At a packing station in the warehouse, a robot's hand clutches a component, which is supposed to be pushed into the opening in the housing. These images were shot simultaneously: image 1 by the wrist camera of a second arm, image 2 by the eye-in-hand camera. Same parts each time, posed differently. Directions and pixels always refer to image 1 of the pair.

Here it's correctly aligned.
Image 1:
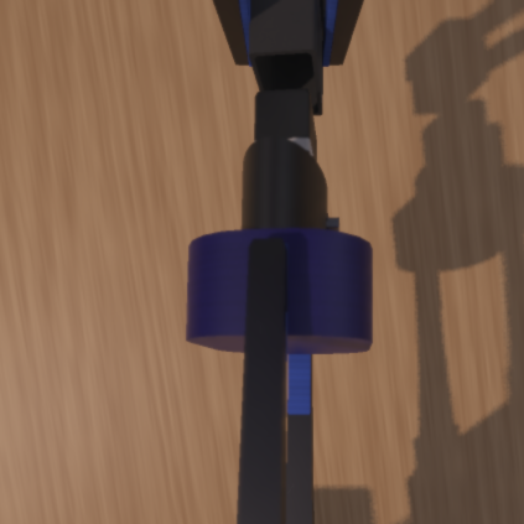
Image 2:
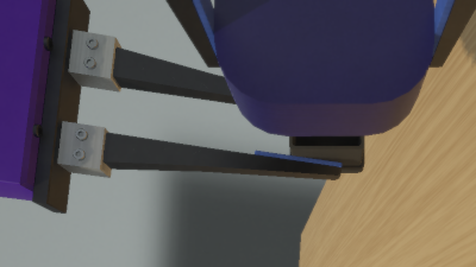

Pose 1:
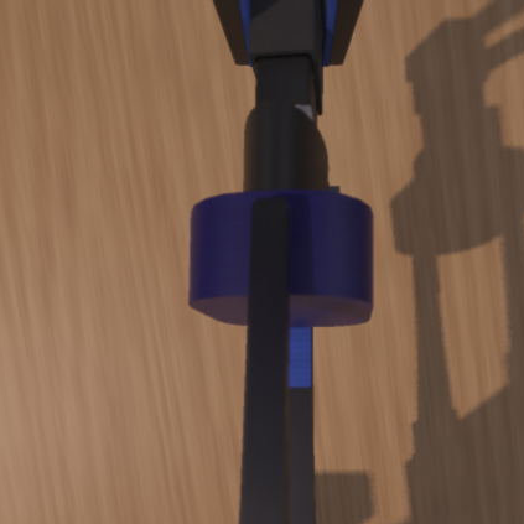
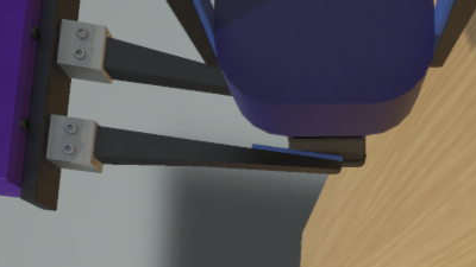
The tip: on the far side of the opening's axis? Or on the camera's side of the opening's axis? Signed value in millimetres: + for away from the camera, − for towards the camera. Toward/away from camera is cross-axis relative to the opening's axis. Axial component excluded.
0.0
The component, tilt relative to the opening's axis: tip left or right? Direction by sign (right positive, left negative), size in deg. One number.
0
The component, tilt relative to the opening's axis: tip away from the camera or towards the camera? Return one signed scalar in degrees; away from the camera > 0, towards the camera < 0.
0
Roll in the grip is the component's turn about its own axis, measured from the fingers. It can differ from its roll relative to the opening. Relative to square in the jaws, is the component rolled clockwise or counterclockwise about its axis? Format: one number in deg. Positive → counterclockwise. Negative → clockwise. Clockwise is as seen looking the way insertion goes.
0
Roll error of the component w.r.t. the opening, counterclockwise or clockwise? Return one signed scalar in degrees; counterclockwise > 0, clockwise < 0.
0
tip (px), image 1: (289, 88)
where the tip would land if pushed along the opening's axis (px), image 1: (289, 87)
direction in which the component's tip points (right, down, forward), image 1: [0.01, -1.00, 0.10]
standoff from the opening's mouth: 0.2 mm

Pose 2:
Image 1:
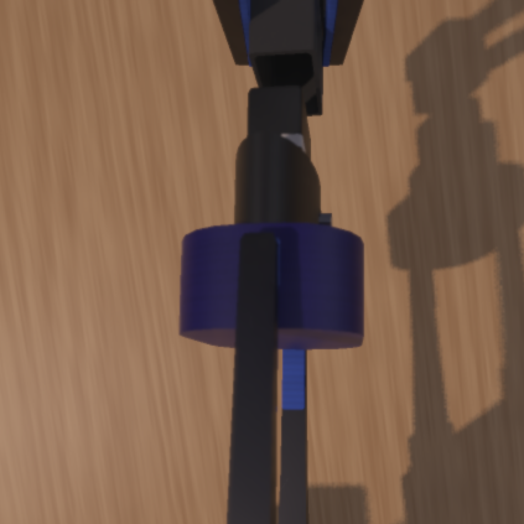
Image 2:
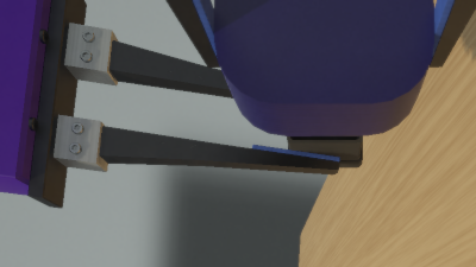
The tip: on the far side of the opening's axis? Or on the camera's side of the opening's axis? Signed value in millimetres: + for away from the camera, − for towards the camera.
1.0
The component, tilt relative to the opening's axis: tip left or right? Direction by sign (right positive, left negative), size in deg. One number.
0
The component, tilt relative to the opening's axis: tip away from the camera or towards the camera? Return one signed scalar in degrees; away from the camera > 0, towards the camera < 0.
0
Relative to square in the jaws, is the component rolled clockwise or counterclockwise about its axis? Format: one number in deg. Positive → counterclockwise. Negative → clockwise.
0
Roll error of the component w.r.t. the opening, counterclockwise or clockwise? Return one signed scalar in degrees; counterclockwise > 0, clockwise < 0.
0
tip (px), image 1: (282, 114)
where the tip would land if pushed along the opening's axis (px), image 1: (282, 89)
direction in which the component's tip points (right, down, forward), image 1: [0.01, -0.99, 0.10]
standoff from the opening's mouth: 7.1 mm

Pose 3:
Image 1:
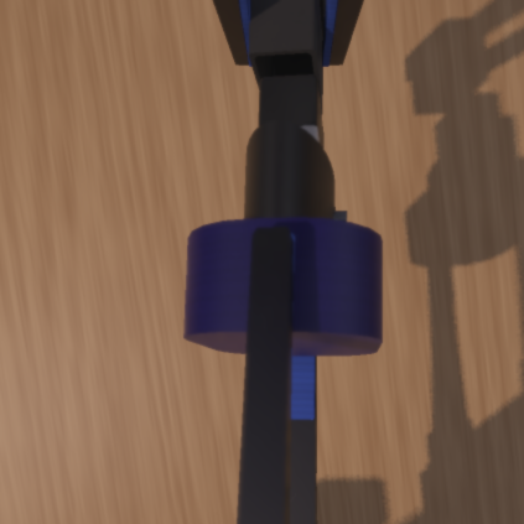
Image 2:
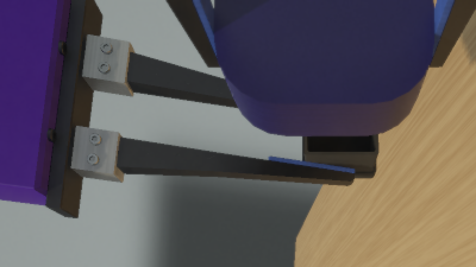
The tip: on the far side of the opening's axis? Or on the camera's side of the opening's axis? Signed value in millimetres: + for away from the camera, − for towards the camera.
-6.2
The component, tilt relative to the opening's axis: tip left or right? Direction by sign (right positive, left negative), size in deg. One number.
0
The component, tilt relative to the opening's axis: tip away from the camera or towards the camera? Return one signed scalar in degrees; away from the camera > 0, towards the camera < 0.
1
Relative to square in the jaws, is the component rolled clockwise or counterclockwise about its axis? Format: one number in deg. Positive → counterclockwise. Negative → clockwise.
0
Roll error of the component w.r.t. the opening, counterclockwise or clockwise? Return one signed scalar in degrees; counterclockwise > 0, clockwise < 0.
0
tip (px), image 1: (294, 107)
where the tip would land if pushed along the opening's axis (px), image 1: (295, 73)
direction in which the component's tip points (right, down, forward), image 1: [0.02, -0.99, 0.12]
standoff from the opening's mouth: 9.1 mm

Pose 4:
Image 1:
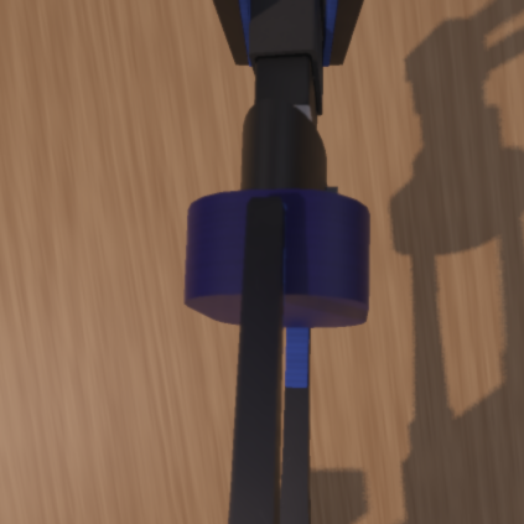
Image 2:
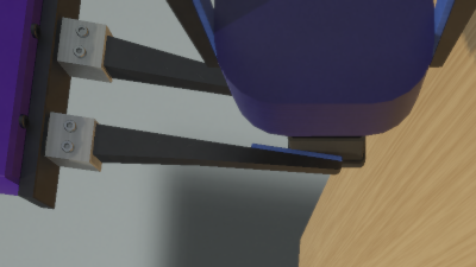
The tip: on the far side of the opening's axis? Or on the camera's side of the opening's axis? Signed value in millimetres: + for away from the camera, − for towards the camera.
0.0
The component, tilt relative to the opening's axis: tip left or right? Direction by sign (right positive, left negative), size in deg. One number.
1
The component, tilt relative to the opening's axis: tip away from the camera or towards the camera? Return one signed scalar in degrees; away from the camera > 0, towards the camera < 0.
0
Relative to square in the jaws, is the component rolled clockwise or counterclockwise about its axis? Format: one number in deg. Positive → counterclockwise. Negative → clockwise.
0
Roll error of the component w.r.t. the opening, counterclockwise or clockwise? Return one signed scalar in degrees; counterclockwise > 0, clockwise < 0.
0
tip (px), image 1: (289, 88)
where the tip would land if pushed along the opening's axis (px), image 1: (289, 87)
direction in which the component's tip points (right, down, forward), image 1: [0.02, -0.99, 0.10]
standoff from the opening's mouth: 0.2 mm

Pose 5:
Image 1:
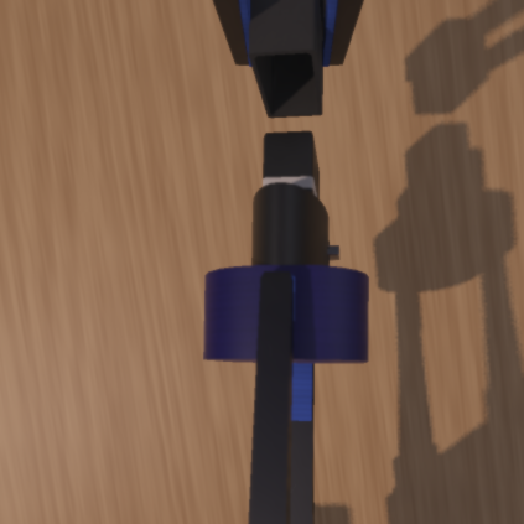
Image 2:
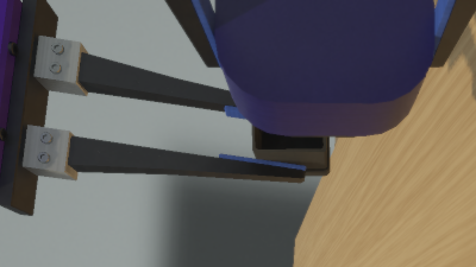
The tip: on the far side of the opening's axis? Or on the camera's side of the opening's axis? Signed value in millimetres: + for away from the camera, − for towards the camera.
13.9
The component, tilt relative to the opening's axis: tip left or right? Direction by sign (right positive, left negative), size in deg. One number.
0
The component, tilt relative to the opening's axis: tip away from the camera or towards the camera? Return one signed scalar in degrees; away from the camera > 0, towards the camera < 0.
-2
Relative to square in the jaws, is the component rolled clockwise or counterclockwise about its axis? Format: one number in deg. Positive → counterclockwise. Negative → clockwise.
0
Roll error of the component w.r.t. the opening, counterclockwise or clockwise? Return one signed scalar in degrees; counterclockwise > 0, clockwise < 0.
0
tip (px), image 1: (293, 152)
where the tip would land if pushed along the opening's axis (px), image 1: (294, 114)
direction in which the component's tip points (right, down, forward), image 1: [0.01, -1.00, 0.07]
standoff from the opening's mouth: 11.6 mm
